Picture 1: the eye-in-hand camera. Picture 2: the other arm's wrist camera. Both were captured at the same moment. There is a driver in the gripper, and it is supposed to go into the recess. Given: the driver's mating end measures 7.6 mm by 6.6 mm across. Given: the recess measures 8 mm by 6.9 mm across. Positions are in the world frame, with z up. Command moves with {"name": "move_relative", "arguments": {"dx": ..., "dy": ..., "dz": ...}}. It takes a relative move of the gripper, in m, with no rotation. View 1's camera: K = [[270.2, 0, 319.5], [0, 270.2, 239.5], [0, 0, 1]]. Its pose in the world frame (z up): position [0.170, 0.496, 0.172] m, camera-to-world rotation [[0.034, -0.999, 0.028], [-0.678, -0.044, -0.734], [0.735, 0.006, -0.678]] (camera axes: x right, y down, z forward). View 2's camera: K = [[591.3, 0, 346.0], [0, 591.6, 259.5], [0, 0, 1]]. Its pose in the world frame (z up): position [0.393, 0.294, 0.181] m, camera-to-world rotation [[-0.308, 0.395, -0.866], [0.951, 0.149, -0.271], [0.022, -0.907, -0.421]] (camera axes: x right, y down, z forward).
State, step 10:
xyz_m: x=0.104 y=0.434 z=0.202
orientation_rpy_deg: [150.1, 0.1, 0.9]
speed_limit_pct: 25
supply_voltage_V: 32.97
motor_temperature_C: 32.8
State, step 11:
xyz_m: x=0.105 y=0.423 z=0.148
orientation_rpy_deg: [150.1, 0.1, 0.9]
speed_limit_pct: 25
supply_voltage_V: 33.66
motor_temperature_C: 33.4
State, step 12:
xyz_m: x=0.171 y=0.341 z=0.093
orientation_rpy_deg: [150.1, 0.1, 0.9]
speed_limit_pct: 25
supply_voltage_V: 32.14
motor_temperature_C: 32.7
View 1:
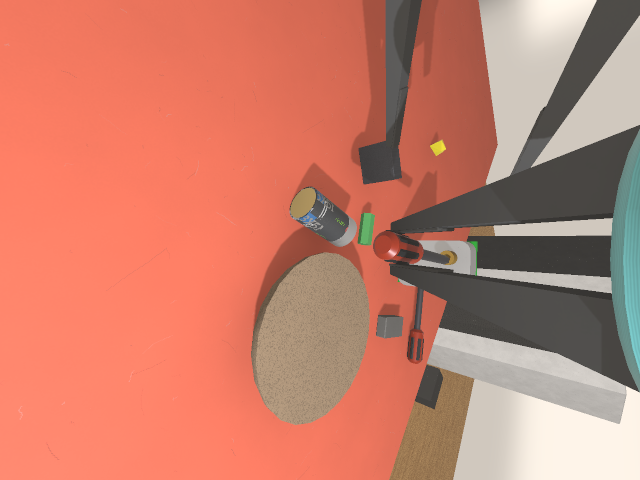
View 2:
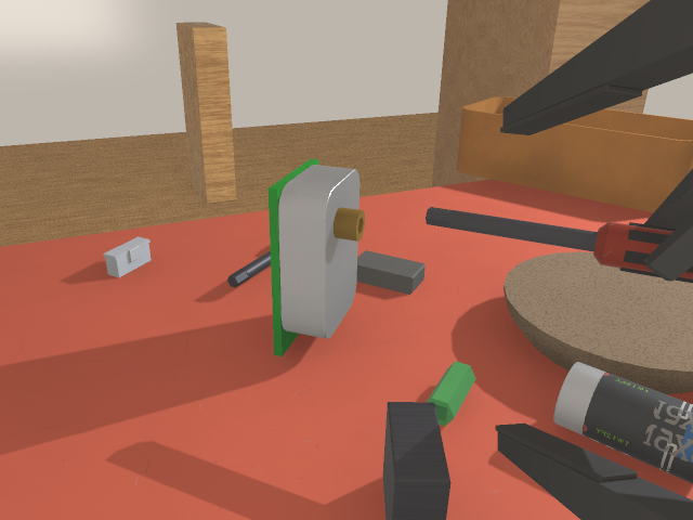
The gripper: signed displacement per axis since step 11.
x=0.066 y=-0.082 z=-0.055
